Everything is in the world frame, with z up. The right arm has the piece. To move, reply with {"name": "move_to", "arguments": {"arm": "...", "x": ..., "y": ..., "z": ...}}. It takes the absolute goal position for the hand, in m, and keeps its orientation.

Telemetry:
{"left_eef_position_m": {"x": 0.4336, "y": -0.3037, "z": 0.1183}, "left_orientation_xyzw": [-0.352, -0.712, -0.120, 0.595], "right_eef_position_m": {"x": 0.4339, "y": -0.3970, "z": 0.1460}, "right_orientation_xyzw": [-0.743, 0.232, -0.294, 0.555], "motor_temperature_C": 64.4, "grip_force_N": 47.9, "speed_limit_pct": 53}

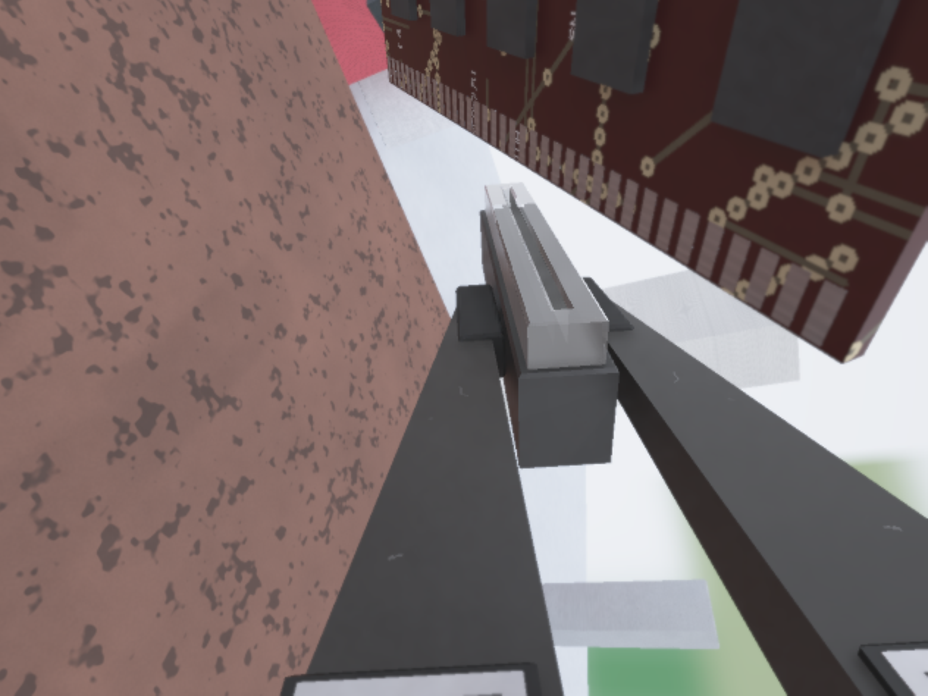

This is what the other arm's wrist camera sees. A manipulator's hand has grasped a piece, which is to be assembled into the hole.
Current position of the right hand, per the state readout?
{"x": 0.4339, "y": -0.3970, "z": 0.1460}
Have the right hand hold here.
{"name": "move_to", "arguments": {"arm": "right", "x": 0.4339, "y": -0.3970, "z": 0.1460}}
